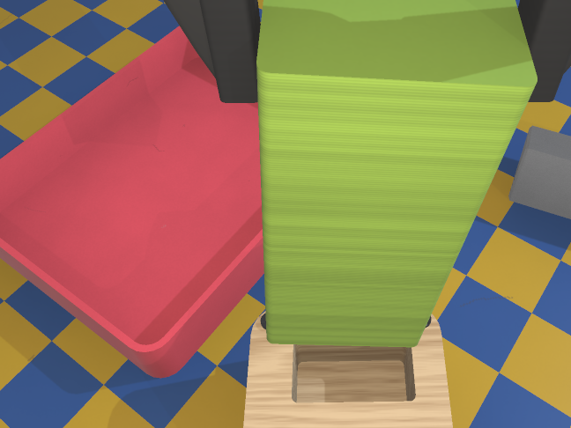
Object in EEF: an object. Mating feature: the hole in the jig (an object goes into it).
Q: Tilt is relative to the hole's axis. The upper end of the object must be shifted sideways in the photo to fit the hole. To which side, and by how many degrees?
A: Left, 4.4°

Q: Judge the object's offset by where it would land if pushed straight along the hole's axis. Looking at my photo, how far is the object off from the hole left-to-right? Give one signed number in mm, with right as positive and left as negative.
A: -3.2 mm

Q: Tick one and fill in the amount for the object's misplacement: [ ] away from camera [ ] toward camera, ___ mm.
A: Toward camera, 1.4 mm

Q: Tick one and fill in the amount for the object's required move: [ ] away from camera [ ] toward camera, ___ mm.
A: Away from camera, 1.4 mm

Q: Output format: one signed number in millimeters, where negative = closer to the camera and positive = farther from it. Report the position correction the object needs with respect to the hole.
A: 1.4
